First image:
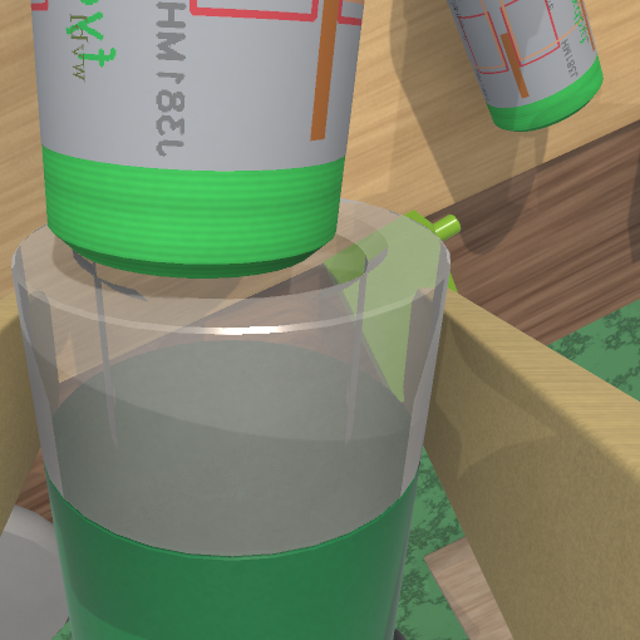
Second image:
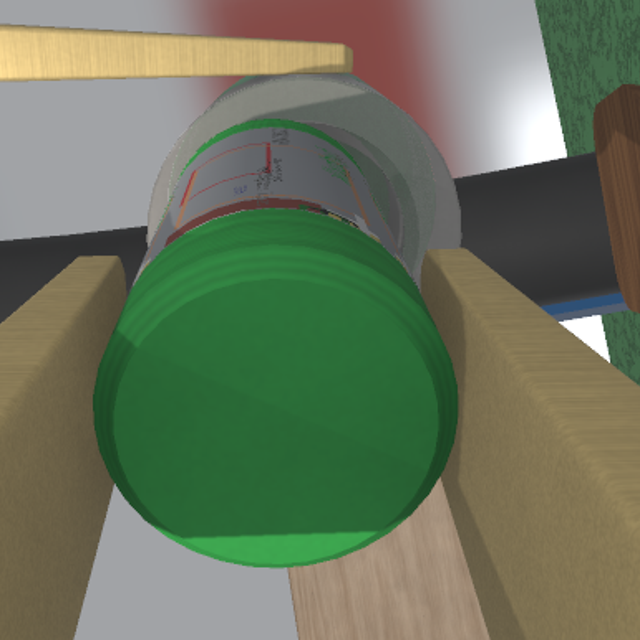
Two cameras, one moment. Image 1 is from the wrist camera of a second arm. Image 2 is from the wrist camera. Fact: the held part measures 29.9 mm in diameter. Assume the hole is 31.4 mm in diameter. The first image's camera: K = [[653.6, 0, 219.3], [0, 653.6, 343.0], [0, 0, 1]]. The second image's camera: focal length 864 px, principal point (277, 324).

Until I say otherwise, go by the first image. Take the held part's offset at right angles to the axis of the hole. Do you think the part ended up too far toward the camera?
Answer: Yes

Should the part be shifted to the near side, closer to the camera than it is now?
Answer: No

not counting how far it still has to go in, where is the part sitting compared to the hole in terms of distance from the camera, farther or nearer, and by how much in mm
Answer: nearer, 4.6 mm

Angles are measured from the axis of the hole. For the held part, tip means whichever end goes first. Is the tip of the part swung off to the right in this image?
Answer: No.

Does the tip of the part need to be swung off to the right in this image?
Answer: Yes.

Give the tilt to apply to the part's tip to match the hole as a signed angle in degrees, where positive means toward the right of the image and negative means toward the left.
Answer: +3°

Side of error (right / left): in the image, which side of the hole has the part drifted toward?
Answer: Left

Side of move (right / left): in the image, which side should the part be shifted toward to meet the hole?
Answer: Right

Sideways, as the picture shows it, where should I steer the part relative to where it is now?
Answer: Further right
